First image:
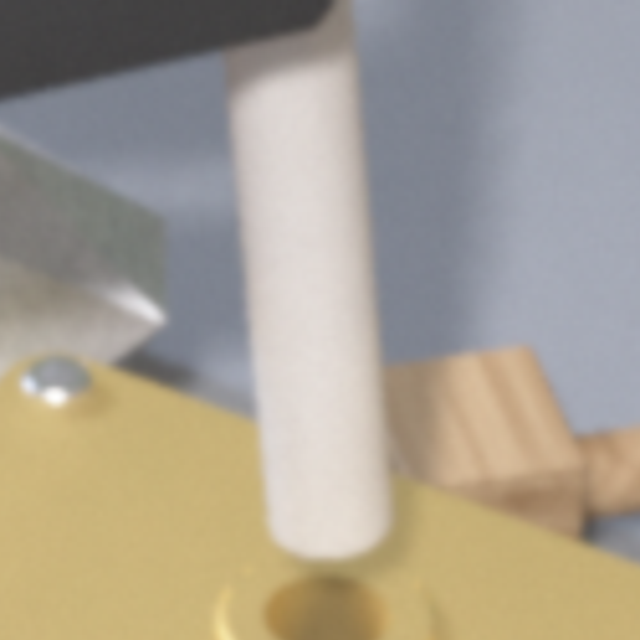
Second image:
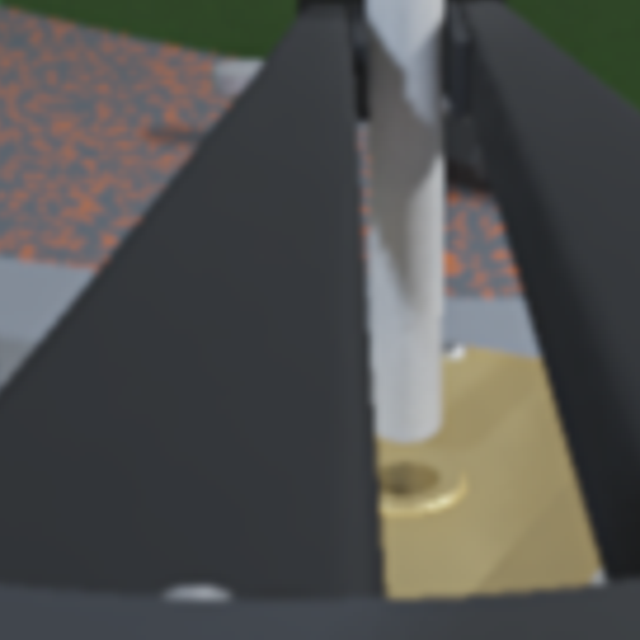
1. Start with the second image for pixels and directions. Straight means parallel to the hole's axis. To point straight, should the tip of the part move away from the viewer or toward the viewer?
toward
